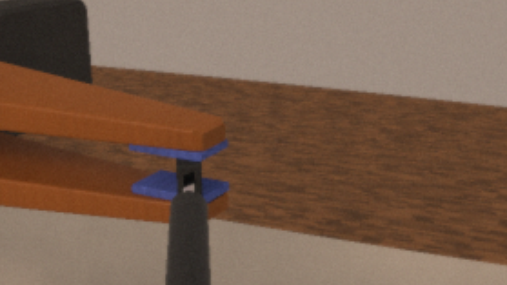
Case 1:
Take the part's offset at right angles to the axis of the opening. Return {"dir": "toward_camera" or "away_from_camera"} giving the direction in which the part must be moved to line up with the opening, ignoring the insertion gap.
{"dir": "away_from_camera"}
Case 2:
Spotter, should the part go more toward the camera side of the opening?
No
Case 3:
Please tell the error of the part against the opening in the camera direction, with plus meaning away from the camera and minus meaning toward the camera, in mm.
-5.1 mm
